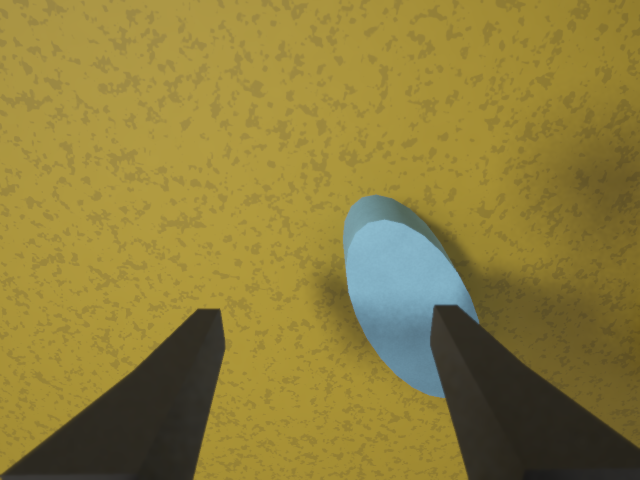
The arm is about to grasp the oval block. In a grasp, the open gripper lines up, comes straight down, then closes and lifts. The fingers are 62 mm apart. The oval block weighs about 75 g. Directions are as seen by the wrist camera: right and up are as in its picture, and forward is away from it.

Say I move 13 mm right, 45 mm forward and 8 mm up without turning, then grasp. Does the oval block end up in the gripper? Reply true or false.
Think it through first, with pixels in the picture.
Open fingertips: (281, 283) and (435, 281)
Their height above the table: 18 mm
Way in: a finger hits the oval block at (455, 278).
Answer: false

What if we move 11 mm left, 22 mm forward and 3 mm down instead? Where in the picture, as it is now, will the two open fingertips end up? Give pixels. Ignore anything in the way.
(204, 324) and (382, 321)

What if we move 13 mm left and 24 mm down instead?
(178, 406) and (386, 403)

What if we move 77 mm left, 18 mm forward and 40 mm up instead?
(8, 198) and (190, 194)

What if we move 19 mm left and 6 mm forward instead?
(165, 323) and (363, 320)

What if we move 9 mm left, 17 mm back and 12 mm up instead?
(175, 295) and (413, 291)

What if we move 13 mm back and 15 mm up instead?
(212, 279) and (444, 275)

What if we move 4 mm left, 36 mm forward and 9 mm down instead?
(235, 331) and (397, 329)

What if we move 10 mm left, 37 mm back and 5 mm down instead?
(137, 387) and (429, 383)
